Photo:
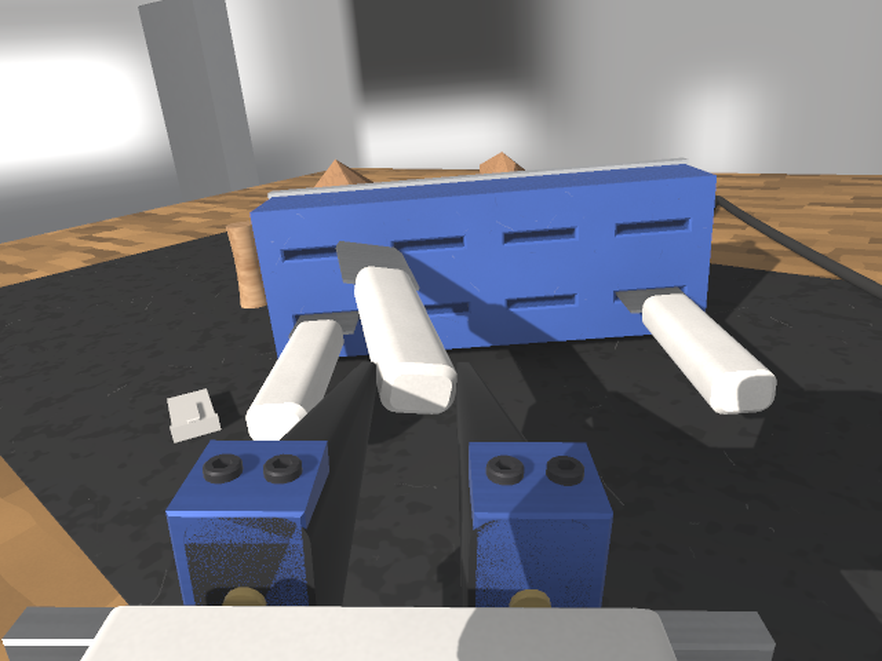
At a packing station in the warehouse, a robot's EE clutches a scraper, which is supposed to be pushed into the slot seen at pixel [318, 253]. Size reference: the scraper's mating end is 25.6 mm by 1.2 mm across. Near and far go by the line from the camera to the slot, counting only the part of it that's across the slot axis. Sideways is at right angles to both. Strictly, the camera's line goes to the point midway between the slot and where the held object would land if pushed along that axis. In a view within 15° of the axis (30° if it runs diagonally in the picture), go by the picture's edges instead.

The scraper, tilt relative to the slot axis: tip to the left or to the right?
left
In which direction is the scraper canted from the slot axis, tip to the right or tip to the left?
left
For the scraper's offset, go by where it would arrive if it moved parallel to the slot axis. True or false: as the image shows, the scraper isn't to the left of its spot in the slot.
True
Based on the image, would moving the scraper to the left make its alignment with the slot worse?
No
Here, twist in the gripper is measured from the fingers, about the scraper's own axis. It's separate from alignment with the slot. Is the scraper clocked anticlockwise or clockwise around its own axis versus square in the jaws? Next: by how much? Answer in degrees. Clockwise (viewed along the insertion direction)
11 degrees clockwise
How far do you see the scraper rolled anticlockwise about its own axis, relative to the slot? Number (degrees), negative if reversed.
-15
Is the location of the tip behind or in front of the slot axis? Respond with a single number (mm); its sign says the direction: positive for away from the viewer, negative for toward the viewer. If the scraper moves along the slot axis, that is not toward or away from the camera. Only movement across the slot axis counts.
-14.5
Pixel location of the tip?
(367, 244)
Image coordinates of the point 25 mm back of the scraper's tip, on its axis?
(374, 265)
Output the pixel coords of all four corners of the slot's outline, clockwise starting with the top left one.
(282, 251), (352, 246), (353, 255), (284, 261)
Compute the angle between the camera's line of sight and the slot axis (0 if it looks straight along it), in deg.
19
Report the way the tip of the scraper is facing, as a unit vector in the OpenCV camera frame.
[-0.21, -0.42, 0.88]
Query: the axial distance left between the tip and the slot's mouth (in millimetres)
3.1
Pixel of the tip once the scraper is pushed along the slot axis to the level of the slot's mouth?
(368, 242)
